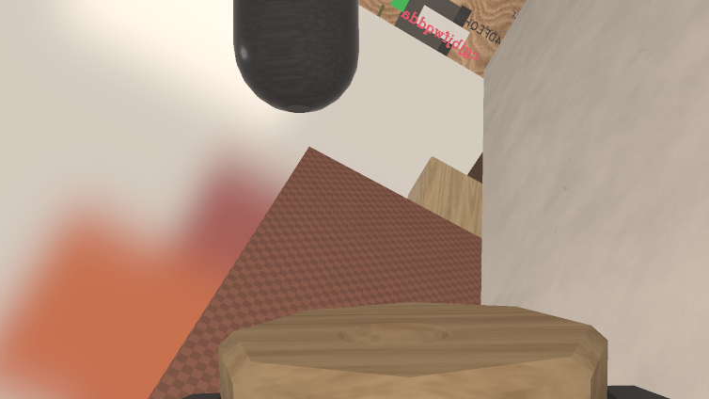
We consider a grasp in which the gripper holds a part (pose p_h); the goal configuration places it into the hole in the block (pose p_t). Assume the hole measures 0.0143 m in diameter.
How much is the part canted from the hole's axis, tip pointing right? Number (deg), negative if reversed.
-1
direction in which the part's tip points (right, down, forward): [0.02, 1.00, -0.05]
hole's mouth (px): [394, 333]
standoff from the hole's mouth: 2.7 cm
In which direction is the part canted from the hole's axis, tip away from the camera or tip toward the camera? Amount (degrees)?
9° toward
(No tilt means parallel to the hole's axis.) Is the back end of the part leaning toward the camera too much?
No
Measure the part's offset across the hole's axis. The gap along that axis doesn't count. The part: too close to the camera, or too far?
Too close
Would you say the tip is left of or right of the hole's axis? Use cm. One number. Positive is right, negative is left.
-1.0
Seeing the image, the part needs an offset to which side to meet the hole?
The right
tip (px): [298, 109]
